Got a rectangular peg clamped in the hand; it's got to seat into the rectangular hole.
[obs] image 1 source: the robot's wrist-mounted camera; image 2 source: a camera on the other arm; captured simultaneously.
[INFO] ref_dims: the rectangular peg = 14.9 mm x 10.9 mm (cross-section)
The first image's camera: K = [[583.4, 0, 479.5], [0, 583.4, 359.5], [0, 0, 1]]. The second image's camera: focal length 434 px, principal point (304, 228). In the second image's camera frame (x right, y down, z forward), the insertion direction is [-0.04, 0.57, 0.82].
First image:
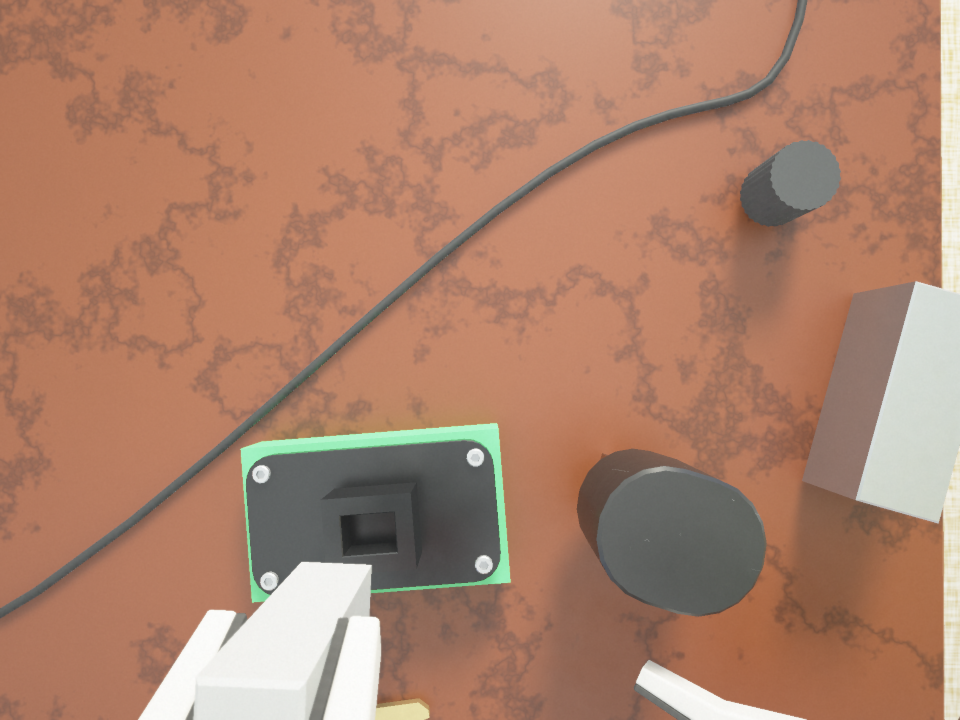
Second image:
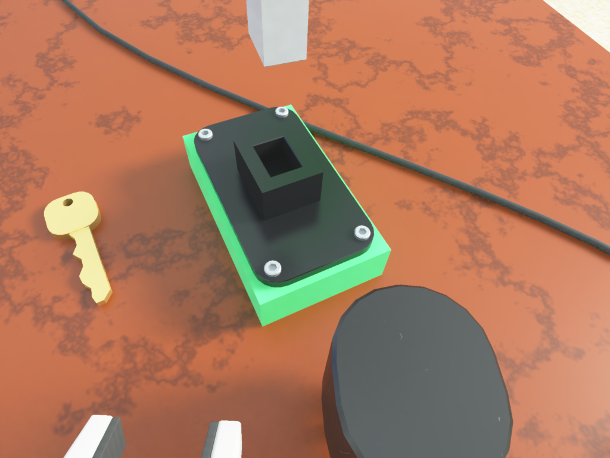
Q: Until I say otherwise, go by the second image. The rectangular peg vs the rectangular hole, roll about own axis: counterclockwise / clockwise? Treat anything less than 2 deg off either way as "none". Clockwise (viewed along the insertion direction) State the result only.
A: clockwise
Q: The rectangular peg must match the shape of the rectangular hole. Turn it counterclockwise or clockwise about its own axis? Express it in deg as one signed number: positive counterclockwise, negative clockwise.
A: 7
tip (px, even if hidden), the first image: (336, 587)
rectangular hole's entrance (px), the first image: (368, 534)
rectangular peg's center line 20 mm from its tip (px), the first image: (308, 630)
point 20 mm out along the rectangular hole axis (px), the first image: (352, 557)
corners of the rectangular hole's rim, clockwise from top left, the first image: (340, 516), (393, 512), (396, 552), (343, 556)
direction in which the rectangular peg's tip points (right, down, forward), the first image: [0.01, 0.01, 1.00]
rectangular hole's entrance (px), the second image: (277, 155)
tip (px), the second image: (276, 48)
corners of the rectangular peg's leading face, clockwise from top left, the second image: (252, 37), (286, 31), (302, 60), (266, 67)
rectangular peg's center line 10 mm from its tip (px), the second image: (276, 10)
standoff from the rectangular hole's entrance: 40.2 mm
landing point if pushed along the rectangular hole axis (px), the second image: (278, 157)
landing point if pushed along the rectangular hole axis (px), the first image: (372, 533)
